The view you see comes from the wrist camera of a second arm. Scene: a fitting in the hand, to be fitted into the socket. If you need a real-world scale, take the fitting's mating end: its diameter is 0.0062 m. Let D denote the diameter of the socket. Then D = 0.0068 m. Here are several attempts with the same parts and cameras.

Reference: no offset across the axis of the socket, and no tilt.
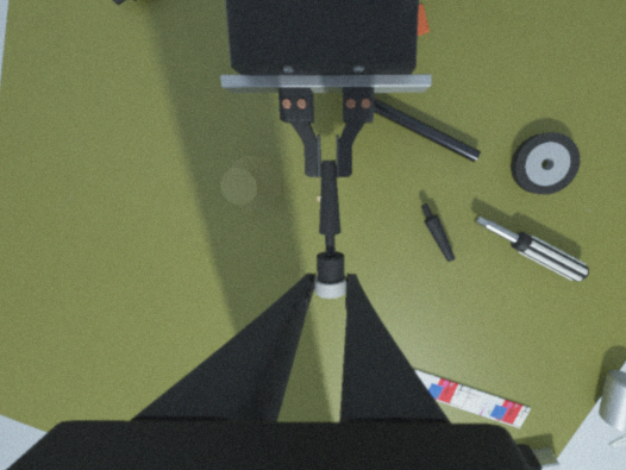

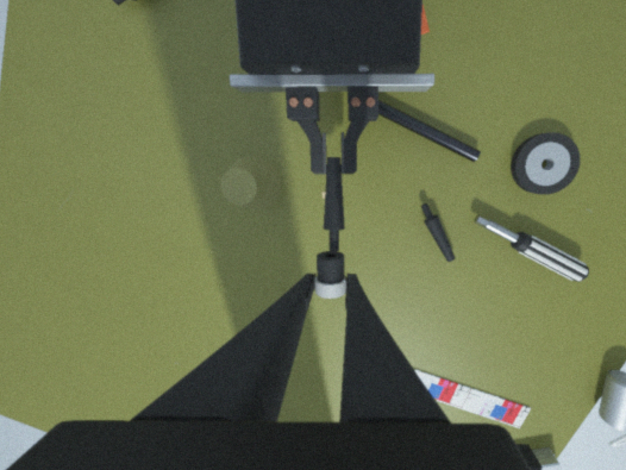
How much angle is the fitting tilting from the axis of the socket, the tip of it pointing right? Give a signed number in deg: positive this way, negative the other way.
-1
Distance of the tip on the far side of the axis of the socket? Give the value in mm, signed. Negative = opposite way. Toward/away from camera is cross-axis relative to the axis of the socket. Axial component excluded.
2.4
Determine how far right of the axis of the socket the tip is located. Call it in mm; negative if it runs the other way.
2.3
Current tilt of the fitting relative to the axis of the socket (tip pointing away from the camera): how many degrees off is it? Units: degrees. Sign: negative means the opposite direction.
-3
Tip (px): (334, 250)
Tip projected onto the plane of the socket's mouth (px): (334, 254)

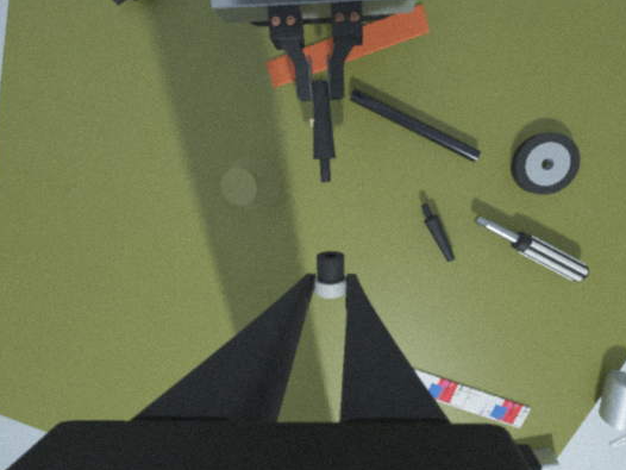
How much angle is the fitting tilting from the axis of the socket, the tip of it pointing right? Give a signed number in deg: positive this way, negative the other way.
2
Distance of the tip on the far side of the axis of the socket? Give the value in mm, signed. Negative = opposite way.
3.5
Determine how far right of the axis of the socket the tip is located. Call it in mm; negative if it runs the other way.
-1.9
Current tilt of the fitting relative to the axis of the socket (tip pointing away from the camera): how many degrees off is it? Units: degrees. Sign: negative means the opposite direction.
-5
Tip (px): (326, 182)
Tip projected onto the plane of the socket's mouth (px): (327, 253)

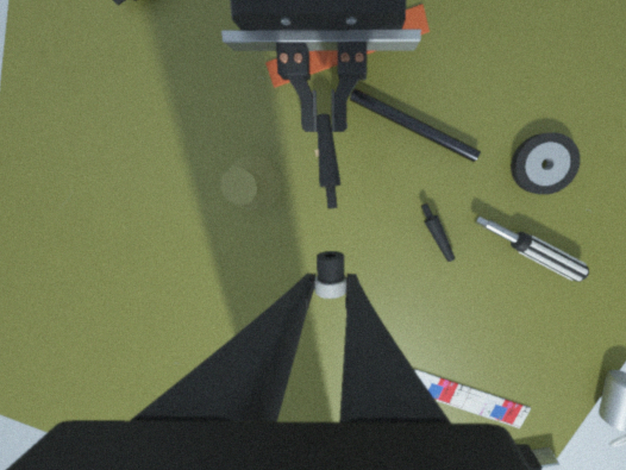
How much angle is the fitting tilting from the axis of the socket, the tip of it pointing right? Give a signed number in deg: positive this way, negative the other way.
5
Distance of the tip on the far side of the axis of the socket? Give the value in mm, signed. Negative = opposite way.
4.0
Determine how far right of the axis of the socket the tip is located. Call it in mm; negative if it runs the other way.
1.9
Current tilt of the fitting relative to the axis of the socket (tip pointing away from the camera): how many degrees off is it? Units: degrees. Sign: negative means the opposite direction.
-13
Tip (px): (332, 208)
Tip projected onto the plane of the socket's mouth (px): (333, 253)

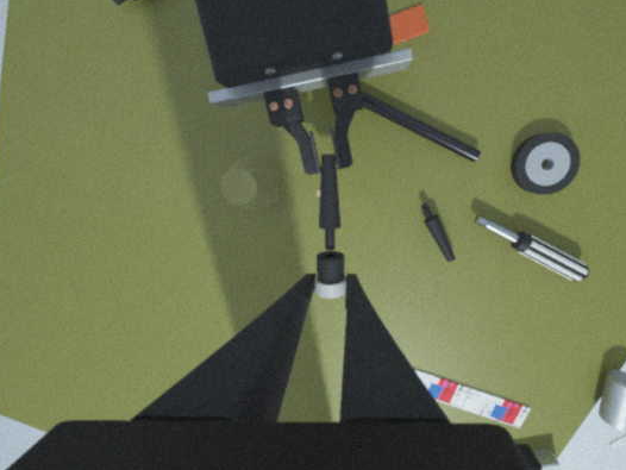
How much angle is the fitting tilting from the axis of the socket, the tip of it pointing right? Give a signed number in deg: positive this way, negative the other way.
0
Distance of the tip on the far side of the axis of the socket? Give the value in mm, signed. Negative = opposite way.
0.1
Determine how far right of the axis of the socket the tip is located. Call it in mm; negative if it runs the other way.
0.0
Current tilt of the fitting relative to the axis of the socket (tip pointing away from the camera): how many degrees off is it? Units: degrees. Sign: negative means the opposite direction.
0
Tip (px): (330, 248)
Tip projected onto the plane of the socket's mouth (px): (330, 255)
